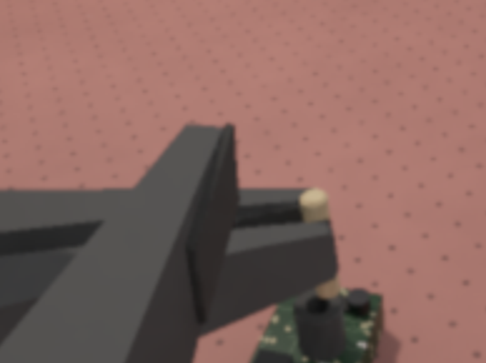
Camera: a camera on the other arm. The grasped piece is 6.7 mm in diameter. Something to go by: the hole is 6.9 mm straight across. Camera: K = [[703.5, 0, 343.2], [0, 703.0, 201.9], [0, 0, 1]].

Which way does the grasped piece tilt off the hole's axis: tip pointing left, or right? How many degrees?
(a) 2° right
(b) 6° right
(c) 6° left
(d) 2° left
a

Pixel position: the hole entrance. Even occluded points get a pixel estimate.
(317, 304)

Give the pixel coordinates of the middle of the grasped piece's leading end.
(328, 291)

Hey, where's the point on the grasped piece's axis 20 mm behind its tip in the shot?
(320, 236)

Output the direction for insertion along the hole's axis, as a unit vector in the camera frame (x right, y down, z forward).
[0.06, 0.79, 0.62]

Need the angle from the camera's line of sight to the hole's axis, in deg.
44°

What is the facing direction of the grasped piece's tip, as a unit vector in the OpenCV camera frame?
[0.10, 0.78, 0.62]

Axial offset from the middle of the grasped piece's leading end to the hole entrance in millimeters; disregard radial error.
6.3 mm

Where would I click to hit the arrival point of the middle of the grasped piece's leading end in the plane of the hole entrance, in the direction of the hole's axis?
(330, 307)

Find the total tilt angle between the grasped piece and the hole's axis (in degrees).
2°
